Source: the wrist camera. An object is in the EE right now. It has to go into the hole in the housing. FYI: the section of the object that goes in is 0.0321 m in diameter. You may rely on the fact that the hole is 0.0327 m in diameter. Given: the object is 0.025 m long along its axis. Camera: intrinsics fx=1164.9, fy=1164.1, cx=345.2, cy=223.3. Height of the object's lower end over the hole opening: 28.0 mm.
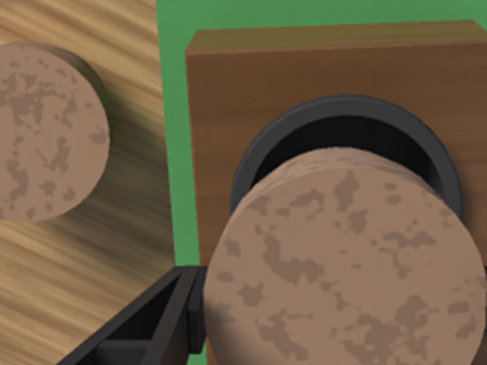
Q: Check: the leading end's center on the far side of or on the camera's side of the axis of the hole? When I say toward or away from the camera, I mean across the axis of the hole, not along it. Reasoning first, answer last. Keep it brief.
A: Leading end at (337,243), hole at (347,213)
Gap along the axis ≈ 28.0 mm
Pushed straight in, it lands at (330,190)
Its miss has a component of 24.3 px towards the camera
Scale that way ≈ 5.9 px/mm
Offset = 24.3 / 5.9 = 4.1 mm
Answer: Camera's side
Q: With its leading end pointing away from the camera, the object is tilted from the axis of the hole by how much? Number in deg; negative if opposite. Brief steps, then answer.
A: Leading end at (337,243)
20 mm back along its center line: (344,292)
If it were straight, that would be at (344,292)
The difference has a component of 0.0 px away from the camera
At about 7.64 px/mm, that's 0.0 / 7.64 = 0.0 mm
Its tail end leans asin(0.0 / 20) = 0° that way
Answer: 0
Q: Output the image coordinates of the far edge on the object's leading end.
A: (351,333)
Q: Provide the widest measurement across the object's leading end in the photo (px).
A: 196
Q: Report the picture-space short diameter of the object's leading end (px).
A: 186
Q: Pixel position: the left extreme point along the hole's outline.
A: (248,228)
